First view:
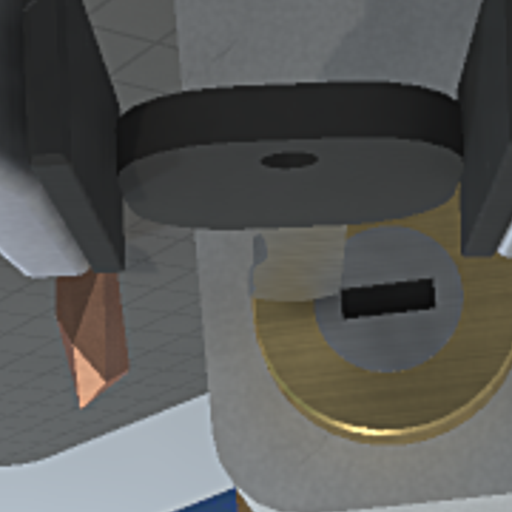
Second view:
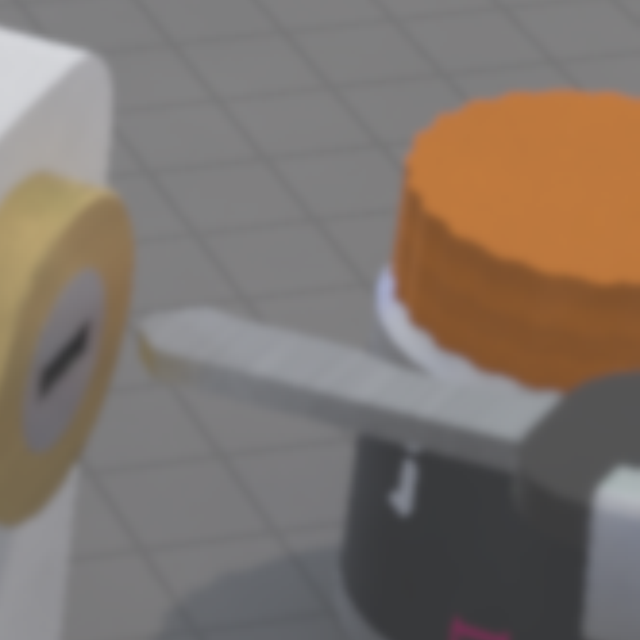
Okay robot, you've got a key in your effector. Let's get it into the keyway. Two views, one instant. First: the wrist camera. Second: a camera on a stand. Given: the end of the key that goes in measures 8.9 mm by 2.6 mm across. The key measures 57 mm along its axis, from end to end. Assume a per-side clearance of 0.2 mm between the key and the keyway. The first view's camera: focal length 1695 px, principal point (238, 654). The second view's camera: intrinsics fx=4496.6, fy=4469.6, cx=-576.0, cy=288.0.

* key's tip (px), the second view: (146, 334)
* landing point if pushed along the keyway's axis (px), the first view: (296, 296)

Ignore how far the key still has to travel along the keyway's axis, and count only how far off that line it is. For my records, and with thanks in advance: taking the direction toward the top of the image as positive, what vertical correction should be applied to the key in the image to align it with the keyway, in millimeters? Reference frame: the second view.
-3.9 mm

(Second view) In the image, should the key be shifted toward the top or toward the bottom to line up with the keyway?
Toward the bottom
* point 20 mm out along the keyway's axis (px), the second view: (308, 435)
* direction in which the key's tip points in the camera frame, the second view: [-0.81, -0.22, 0.54]
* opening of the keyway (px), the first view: (387, 298)

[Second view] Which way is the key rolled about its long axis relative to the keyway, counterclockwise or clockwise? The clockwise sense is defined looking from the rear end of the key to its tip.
clockwise

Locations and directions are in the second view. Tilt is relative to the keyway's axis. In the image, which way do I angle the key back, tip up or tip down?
Tip up
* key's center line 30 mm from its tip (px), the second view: (507, 424)
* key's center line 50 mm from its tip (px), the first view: (289, 143)
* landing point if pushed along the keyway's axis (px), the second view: (109, 323)
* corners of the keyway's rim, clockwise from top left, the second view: (90, 316), (86, 350), (36, 405), (39, 371)
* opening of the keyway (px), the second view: (63, 360)
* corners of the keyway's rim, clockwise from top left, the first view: (339, 289), (433, 277), (436, 308), (342, 319)
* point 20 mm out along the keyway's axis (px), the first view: (379, 234)

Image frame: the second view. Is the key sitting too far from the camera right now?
Yes

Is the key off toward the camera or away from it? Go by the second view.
away
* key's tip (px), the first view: (293, 287)

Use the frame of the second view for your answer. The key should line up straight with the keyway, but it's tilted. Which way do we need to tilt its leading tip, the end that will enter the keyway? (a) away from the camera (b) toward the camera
b

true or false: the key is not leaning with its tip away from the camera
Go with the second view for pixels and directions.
false
